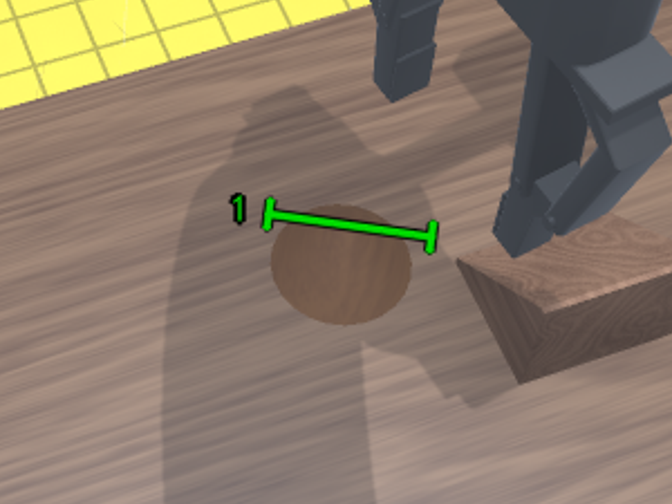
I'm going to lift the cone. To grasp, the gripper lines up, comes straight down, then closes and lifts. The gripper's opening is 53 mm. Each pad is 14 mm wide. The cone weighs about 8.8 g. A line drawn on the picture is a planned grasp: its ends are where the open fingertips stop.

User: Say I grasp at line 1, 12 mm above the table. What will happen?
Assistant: It slips out of the fingers as they lift.
